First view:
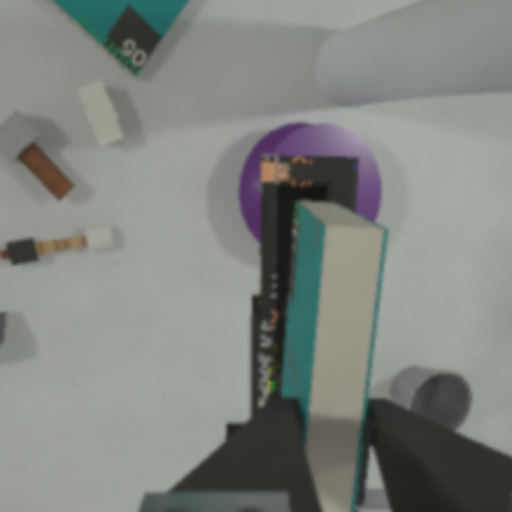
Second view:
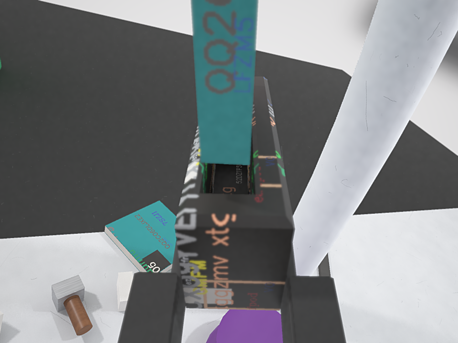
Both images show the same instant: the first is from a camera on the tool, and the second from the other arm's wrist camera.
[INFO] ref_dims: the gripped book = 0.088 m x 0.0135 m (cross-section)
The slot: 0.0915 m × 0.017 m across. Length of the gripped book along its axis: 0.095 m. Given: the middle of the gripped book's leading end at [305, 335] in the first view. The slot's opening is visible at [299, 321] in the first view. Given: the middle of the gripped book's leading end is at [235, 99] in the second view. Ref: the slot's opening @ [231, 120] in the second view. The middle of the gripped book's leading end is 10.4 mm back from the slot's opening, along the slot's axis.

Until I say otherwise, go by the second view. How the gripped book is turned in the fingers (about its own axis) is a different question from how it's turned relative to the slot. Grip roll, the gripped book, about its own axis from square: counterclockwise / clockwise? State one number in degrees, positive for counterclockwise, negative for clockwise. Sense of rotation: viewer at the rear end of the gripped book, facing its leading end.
-3.0
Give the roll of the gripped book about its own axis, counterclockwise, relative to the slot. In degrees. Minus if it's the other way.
-3.0
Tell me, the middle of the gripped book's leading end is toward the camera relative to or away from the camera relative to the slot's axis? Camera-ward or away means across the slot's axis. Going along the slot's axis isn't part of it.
Toward
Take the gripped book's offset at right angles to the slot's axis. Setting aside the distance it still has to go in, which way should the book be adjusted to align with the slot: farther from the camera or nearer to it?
Farther
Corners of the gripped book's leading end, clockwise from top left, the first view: [295, 200], [337, 203], [313, 453], [277, 451]
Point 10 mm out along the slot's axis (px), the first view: [300, 327]
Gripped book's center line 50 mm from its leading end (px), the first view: [317, 376]
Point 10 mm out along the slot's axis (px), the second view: [231, 97]
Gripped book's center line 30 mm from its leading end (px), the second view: [236, 13]
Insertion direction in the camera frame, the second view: [-0.01, 0.80, 0.60]
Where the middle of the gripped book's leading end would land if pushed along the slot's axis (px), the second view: [235, 123]
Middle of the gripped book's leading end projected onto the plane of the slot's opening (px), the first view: [303, 329]
